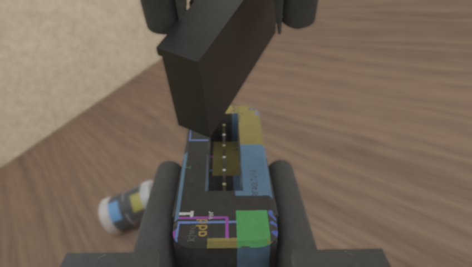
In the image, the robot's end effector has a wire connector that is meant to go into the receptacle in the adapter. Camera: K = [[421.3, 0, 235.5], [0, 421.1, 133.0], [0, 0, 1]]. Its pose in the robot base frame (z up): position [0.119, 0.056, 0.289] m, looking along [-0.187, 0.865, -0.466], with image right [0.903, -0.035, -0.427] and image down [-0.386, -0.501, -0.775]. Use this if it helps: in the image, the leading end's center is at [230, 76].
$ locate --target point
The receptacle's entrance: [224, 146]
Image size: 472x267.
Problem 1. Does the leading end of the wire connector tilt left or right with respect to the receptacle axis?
Right
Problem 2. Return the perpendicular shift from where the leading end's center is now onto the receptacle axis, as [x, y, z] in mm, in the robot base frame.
[-1.8, -3.6, 0.8]
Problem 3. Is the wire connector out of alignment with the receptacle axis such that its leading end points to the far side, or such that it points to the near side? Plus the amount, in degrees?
25° to the far side
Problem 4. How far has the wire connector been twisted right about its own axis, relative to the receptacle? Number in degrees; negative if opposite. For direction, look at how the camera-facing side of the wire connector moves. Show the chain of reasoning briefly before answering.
Across its leading end, its midline runs from [216, 70] to [245, 81]
Matched to the receptacle, that would run from [214, 76] to [247, 75]
So it's rolled about 28° left
Answer: -28
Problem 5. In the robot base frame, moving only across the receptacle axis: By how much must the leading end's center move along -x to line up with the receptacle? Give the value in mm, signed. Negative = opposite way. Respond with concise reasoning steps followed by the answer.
Move right ≈ -1.9 mm, along [0.90, -0.02, -0.43]
Move to the far side ≈ -3.6 mm, along [0.01, 1.00, -0.01]
x: -1.9 × 0.9 + -3.6 × 0.01 = -1.7 mm
Answer: 1.7
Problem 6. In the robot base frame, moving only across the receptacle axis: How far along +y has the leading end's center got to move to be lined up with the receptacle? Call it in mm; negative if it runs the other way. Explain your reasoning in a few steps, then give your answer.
Move right ≈ -1.9 mm, along [0.90, -0.02, -0.43]
Move to the far side ≈ -3.6 mm, along [0.01, 1.00, -0.01]
y: -1.9 × -0.02 + -3.6 × 1.0 = -3.6 mm
Answer: -3.6
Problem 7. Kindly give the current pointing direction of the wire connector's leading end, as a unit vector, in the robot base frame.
[-0.35, 0.43, -0.83]
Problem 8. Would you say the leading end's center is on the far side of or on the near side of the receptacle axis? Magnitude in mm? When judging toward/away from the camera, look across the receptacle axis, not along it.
3.6 mm to the far side
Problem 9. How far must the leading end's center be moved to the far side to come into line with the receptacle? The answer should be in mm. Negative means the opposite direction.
-3.6
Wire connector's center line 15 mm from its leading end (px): [228, 31]
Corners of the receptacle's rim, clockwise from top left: [209, 113], [238, 113], [243, 190], [205, 191]
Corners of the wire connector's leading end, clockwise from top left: [248, 24], [275, 33], [209, 138], [178, 126]
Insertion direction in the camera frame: [-0.01, 0.87, 0.50]
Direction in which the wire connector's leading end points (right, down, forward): [0.03, 0.57, 0.82]
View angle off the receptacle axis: 58°
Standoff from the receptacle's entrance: 19.2 mm
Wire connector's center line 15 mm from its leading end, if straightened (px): [230, 17]
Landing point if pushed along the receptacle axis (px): [230, 139]
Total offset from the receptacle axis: 4.1 mm
